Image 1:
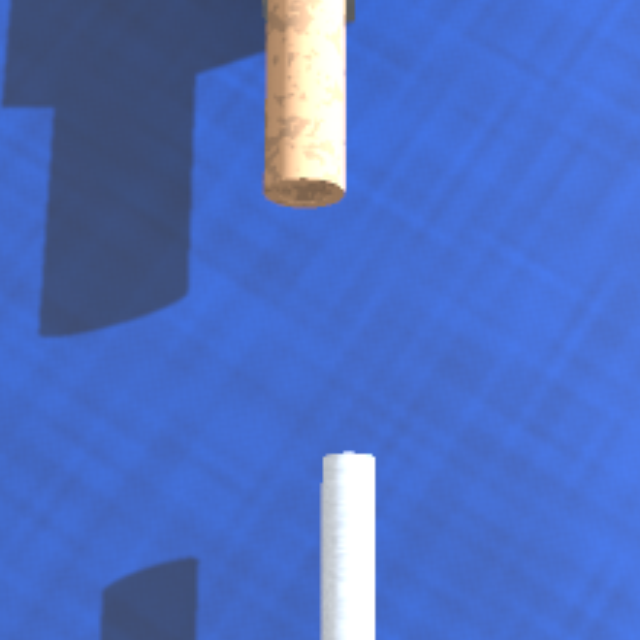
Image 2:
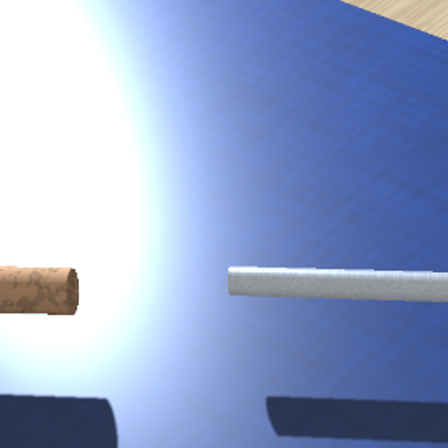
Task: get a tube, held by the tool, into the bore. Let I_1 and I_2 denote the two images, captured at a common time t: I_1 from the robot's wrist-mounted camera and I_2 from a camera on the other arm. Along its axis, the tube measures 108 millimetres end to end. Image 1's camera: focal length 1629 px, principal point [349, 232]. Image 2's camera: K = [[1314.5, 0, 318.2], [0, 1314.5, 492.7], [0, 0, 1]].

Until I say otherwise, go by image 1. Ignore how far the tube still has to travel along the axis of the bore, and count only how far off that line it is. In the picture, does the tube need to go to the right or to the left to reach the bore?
It needs to go to the left.
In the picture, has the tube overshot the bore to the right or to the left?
It has overshot to the right.
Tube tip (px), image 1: [348, 458]
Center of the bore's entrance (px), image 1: [304, 193]
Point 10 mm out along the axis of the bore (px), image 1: [303, 264]
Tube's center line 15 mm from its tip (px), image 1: [348, 580]
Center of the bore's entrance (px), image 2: [72, 291]
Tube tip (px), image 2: [230, 280]
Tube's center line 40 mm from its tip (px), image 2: [405, 286]
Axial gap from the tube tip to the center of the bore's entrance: 35.5 mm
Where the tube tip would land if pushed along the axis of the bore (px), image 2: [78, 276]
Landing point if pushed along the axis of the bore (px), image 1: [348, 194]
